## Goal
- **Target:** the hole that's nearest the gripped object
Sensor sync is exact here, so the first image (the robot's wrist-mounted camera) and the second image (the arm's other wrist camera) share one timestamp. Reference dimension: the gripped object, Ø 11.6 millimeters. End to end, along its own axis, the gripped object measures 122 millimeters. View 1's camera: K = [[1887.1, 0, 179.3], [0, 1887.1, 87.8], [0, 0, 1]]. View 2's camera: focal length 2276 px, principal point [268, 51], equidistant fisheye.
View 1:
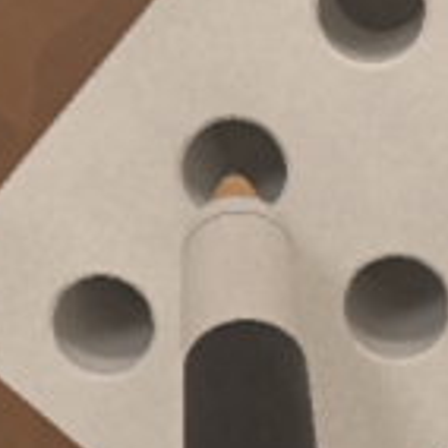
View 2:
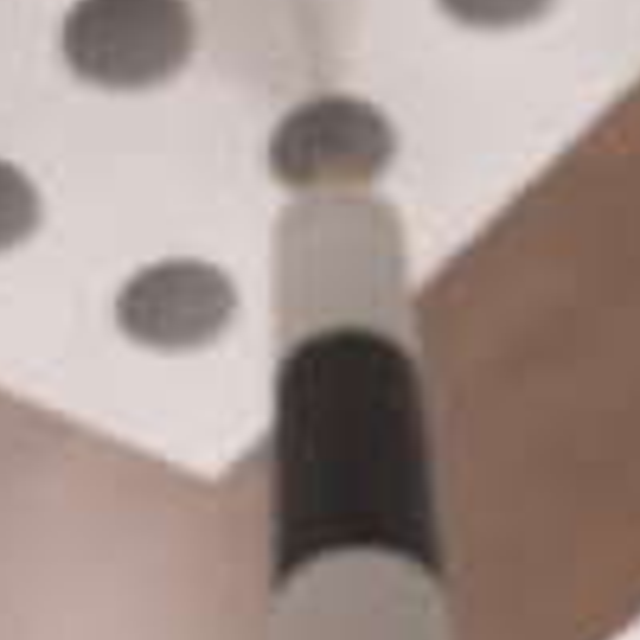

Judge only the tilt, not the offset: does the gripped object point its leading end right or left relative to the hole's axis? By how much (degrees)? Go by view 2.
4.6° right
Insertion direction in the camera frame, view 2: [-0.14, -0.61, 0.78]
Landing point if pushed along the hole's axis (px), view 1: [233, 171]
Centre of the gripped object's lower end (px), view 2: [333, 152]
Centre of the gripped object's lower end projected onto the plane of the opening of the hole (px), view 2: [332, 150]
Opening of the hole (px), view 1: [233, 172]
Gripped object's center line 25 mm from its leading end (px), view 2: [340, 282]
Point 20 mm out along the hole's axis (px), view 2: [369, 297]
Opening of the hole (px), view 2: [332, 150]
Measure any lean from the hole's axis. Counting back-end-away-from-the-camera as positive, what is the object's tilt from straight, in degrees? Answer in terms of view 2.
-16.2 degrees
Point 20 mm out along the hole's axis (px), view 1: [211, 208]
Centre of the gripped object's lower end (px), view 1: [233, 172]
